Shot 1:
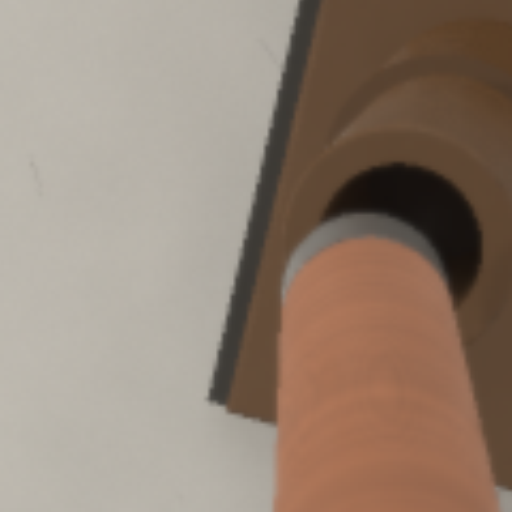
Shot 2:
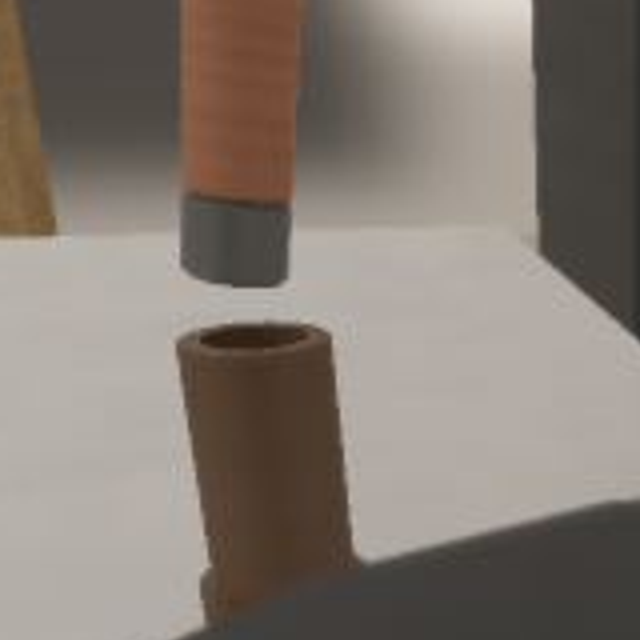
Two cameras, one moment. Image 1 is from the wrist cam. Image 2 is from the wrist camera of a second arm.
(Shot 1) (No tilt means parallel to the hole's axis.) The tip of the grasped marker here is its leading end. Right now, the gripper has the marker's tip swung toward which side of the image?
Left
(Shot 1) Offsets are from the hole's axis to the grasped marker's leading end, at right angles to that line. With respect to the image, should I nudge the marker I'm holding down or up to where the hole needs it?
up
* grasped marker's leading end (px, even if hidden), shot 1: [364, 293]
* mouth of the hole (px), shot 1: [399, 248]
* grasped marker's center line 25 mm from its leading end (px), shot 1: [371, 362]
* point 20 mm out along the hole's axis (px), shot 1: [370, 291]
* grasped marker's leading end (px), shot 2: [235, 279]
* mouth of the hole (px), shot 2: [254, 337]
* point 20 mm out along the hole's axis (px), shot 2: [235, 193]
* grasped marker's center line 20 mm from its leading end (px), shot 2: [239, 128]
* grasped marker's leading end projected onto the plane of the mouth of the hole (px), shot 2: [243, 342]
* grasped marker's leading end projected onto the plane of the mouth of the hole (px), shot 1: [377, 274]
